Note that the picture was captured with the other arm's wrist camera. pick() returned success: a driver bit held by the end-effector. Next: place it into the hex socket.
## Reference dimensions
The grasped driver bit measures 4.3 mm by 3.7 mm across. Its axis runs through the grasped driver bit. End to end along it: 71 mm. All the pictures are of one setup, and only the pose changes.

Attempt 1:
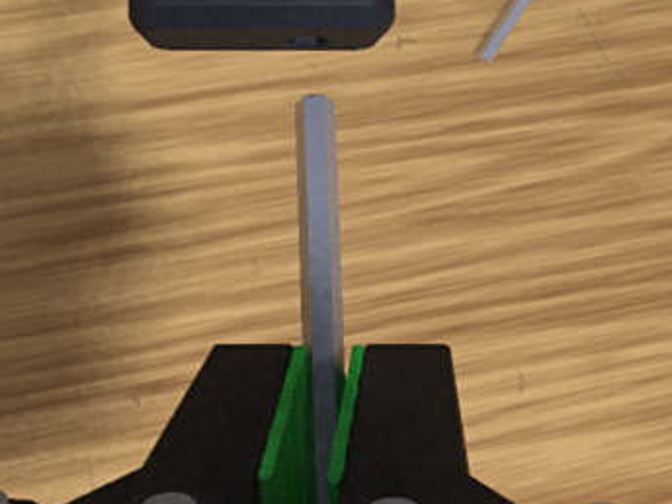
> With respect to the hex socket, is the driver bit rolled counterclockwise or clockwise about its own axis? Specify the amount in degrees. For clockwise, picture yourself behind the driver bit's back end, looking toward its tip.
counterclockwise, 4°
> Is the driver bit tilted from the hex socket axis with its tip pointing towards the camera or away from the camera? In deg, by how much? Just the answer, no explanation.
away, 13°
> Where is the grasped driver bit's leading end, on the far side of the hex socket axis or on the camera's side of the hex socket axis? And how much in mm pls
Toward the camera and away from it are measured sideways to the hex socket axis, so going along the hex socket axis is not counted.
camera's side, 1.1 mm

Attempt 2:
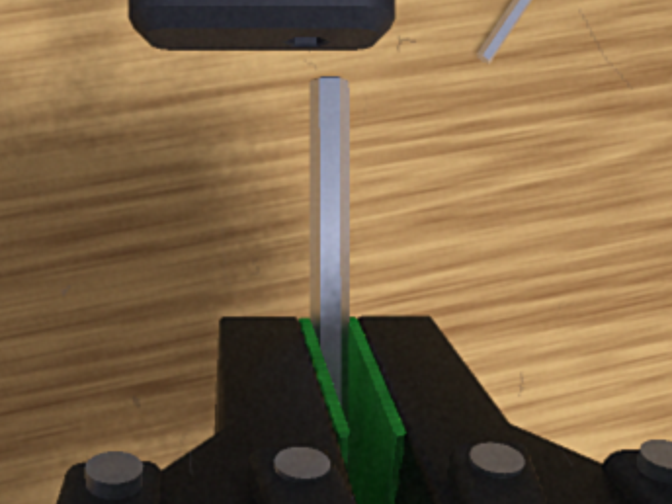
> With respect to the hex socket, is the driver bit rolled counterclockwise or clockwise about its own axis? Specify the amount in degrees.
counterclockwise, 1°
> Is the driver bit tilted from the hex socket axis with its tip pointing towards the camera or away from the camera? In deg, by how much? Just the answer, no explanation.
0°
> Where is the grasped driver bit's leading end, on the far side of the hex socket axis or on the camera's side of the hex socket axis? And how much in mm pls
far side, 0.2 mm

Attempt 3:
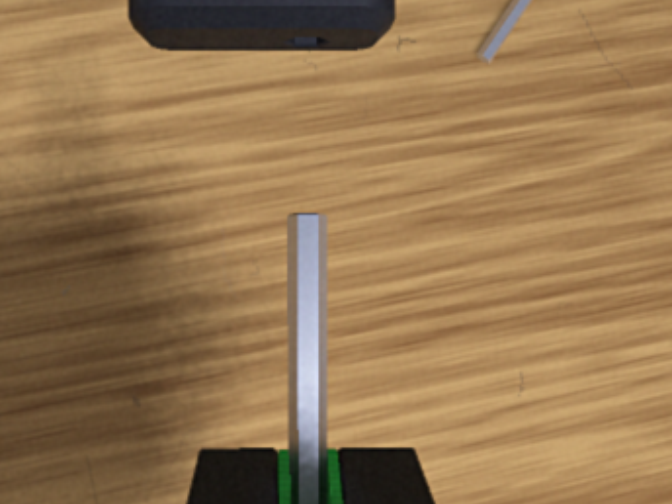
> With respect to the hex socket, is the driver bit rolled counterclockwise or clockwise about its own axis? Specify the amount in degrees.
0°
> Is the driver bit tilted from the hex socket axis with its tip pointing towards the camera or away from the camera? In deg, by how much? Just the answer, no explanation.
0°
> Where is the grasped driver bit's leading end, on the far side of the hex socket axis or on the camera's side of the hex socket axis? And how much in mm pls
0.0 mm
